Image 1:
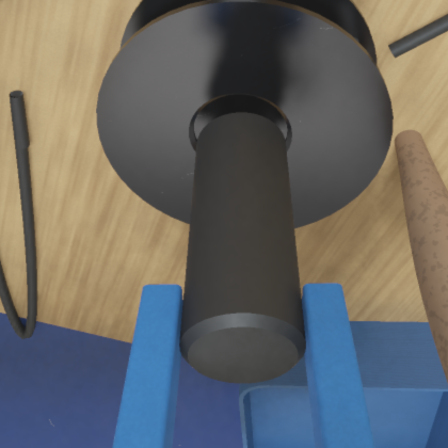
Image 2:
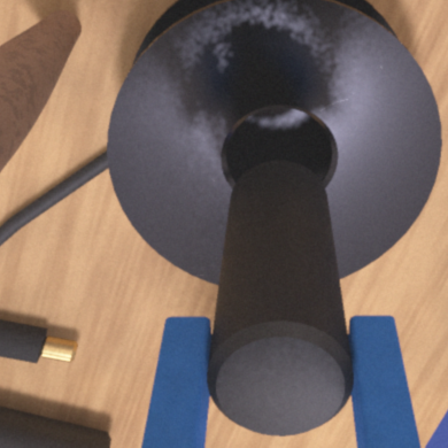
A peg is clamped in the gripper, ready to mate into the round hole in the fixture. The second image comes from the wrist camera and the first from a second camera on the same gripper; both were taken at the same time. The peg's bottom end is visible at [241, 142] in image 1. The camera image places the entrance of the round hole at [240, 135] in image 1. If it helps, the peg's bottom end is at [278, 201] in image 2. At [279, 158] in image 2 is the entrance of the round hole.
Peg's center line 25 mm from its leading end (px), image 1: [241, 200]
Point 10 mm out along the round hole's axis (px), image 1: [238, 154]
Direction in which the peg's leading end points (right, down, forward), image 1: [0.00, -0.61, 0.79]
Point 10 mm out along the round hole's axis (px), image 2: [281, 174]
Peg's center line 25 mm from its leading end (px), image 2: [279, 249]
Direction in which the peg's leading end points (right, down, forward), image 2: [0.00, -0.36, 0.93]
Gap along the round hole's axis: 12.7 mm
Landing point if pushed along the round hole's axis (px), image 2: [276, 179]
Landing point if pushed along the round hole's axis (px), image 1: [242, 119]
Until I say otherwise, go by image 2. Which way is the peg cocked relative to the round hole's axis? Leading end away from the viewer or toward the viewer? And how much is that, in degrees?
Away, 2°
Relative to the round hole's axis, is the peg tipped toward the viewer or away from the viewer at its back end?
Toward
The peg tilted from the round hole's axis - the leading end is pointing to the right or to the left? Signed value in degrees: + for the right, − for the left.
3
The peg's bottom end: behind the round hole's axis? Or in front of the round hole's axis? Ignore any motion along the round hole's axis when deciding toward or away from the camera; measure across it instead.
Behind
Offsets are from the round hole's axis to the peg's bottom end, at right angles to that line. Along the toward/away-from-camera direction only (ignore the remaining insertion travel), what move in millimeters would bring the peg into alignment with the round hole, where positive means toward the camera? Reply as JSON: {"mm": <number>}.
{"mm": 7.2}
